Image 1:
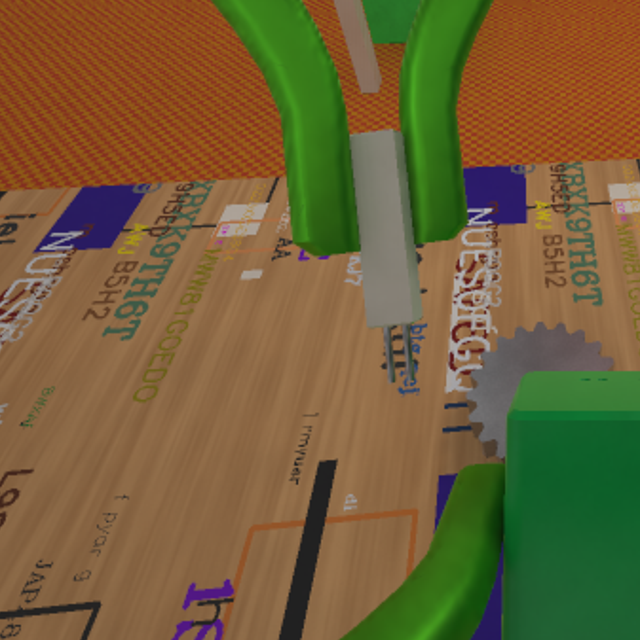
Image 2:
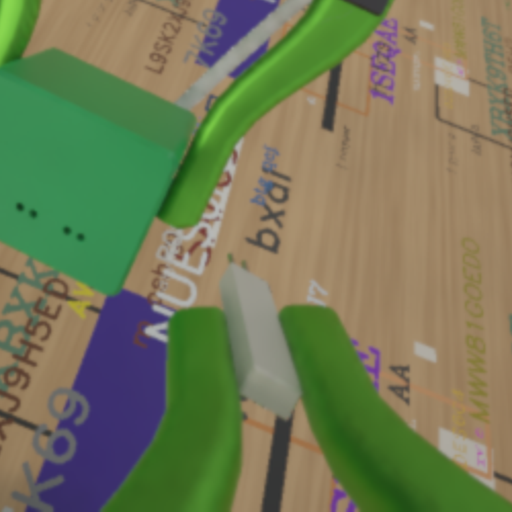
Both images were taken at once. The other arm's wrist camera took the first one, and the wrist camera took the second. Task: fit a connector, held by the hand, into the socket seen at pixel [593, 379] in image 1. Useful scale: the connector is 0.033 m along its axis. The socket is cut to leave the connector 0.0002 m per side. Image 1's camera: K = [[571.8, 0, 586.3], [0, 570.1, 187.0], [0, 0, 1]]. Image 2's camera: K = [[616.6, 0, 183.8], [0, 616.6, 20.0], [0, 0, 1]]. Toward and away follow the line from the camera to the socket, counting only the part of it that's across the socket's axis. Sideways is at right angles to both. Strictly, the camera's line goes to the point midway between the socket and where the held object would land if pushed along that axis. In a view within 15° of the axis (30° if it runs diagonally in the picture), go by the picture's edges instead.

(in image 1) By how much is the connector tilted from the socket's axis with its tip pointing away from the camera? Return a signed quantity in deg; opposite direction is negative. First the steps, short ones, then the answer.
If it were straight, the connector would be seen about 80° from end-on
It's seen about 76° from end-on
Its rear end leans 80 - 76 = 4° toward the camera, so its tip points away from the camera
Answer: 4
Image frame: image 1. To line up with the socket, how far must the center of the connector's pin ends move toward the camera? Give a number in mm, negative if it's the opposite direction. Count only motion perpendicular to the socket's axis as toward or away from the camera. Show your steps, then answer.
Image 1: tip at [401, 381], socket at [593, 379]
Image 2: tip at [237, 259], socket at [73, 234]
Let g be the gap along the axis, d the offset away from image 1's camera, and s the offset to the right in image 1
s ≈ -26.3 mm
In image 1 it looks -0.4 mm out along the axis: 0.98 g + 0.18 d + 0.03 s = -0.4
In image 2 it looks -11.7 mm out along the axis: 0.49 g + 0.83 d + 0.26 s = -11.7
Solving: g = 1.7 mm, d = -6.8 mm
Answer: -6.8
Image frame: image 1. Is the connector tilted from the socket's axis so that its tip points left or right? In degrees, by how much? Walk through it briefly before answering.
Tip at [401, 381]
30 mm back along its center line: [378, 153]
If it were straight, that would be at [412, 155]
The difference has a component of 30.9 px left
At about 7.69 px/mm, that's 30.9 / 7.69 = 4.0 mm
Its rear end leans asin(4.0 / 30) = 8° that way, so its tip points right
Answer: right, 8°
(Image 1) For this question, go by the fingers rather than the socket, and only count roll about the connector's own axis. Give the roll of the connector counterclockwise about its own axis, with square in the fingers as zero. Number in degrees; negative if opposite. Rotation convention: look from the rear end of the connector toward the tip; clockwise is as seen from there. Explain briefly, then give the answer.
Across its tip, its midline runs from [388, 382] to [414, 379]
Square in the fingers, that would run from [387, 384] to [415, 377]
So it's rolled about 31° clockwise
Answer: -31
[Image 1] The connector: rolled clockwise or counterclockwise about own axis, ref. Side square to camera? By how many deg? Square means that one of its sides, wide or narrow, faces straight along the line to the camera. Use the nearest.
Hard to tell from this view: probably between 46° clockwise and 15° clockwise. A closer look or another angle would help.
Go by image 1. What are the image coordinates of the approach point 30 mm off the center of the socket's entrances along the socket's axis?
[594, 179]
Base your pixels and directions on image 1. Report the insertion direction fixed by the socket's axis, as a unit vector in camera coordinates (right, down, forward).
[0.00, 0.99, -0.14]
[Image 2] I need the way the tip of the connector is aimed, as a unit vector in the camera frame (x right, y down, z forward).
[-0.02, -0.04, 1.00]
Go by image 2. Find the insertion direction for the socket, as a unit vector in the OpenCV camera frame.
[0.13, -0.08, 0.99]
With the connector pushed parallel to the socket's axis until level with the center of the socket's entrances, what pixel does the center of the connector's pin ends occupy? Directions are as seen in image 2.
[237, 254]
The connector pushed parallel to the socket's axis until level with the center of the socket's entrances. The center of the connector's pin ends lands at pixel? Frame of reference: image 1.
[401, 393]
